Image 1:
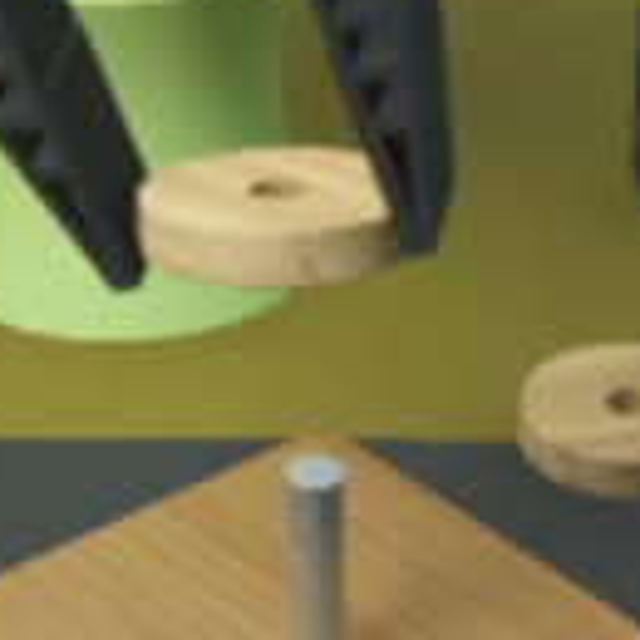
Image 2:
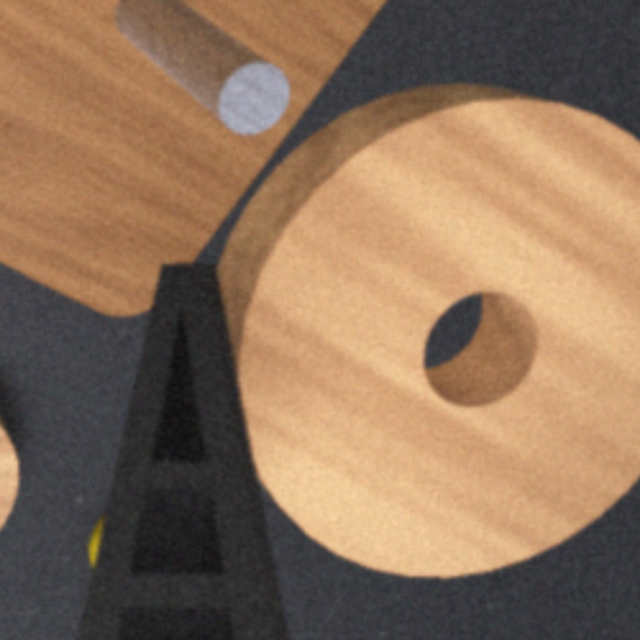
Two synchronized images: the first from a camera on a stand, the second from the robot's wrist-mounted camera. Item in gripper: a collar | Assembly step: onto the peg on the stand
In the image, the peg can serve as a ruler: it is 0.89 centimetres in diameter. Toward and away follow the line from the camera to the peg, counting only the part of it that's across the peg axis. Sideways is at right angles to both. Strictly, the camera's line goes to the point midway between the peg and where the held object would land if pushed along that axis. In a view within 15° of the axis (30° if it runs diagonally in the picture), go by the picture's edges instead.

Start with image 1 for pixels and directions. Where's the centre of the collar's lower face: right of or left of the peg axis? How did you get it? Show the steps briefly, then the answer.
Leading end at (283, 242), peg at (314, 471)
Gap along the axis ≈ 41.6 mm
Pushed straight on, it lands at (288, 485)
Its miss has a component of 26.0 px left
Scale that way ≈ 6.69 px/mm
Offset = 26.0 / 6.69 = 3.9 mm
Final answer: left

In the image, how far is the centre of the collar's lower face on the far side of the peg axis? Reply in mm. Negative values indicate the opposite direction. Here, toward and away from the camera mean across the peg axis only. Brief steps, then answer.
Image 1: leading end at (283, 242), peg at (314, 471)
Image 2: leading end at (429, 315), peg at (254, 99)
Let g be the gap along the axis, d the offset away from image 1's camera, and s the offset to the right in image 1
s ≈ -3.9 mm
In image 1 it looks 32.7 mm out along the axis: 0.83 g + 0.55 d = 32.7
In image 2 it looks 23.2 mm out along the axis: 0.54 g - 0.69 d + 0.48 s = 23.2
Solving: g = 41.8 mm, d = -3.6 mm
Final answer: -3.6

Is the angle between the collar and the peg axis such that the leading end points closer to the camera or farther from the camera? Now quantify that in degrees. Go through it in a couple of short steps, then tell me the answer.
Leading end at (283, 242)
10 mm back along its center line: (281, 174)
If it were straight, that would be at (282, 180)
The difference has a component of 6.5 px farther from the camera
At about 3.38 px/mm, that's 6.5 / 3.38 = 1.9 mm
Its tail end leans asin(1.9 / 10) = 11° that way, so its leading end points closer to the camera
Final answer: 11° closer

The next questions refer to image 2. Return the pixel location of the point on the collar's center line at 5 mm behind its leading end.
(461, 336)

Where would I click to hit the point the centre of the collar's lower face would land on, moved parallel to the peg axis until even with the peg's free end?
(229, 137)
